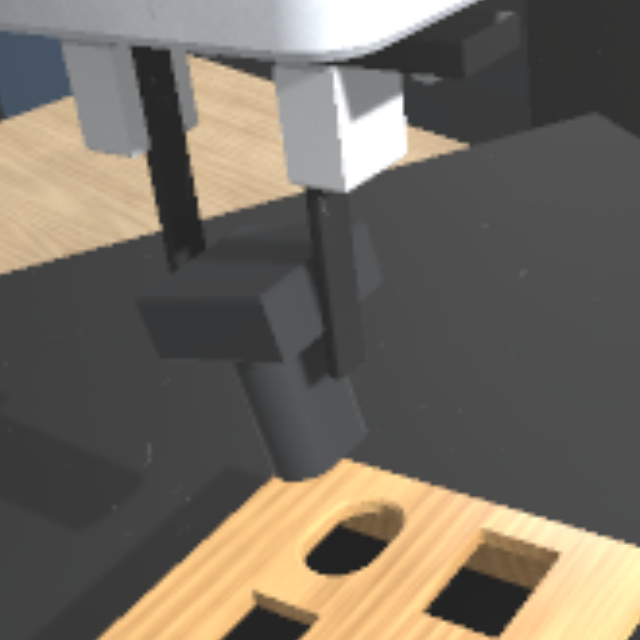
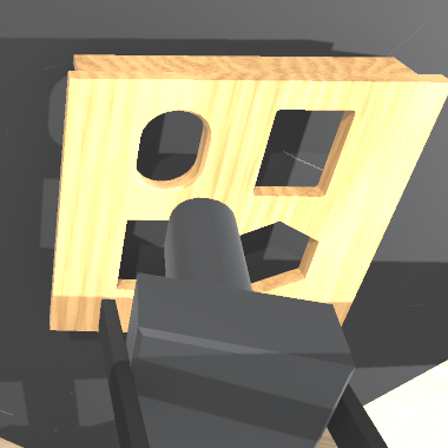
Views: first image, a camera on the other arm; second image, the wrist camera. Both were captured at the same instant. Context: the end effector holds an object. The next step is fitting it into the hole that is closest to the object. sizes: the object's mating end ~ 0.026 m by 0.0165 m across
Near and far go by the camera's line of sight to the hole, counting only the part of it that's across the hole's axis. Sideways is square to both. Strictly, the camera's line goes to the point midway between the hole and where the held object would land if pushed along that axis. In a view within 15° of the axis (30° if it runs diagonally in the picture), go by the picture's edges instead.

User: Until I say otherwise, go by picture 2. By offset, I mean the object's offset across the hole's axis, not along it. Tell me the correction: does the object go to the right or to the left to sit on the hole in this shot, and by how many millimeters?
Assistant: To the right, 2.3 millimeters
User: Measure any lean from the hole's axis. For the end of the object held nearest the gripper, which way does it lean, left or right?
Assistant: left
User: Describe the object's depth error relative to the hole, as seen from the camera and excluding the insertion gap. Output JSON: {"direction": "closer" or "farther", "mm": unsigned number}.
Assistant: {"direction": "farther", "mm": 5.1}
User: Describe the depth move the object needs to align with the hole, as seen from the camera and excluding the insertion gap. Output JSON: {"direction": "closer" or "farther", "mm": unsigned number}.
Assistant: {"direction": "closer", "mm": 5.1}
